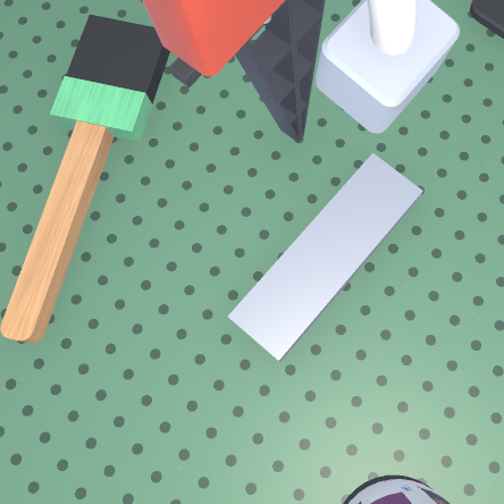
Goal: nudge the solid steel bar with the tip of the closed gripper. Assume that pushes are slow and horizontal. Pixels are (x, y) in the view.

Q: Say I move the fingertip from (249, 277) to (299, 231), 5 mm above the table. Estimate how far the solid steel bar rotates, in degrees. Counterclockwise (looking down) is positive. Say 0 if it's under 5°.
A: 0
